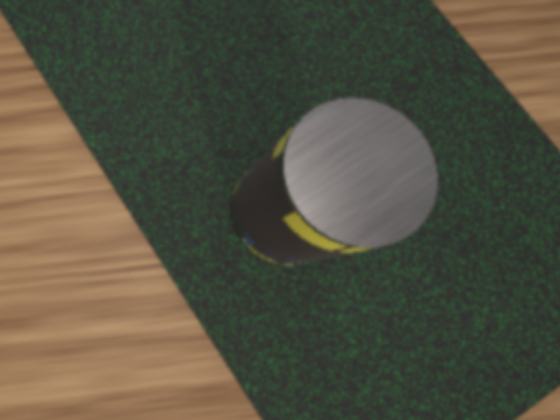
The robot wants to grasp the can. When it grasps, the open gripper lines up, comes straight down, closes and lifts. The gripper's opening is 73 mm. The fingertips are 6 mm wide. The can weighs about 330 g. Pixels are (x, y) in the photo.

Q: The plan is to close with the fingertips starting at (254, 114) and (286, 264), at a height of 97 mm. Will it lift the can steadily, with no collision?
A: No.
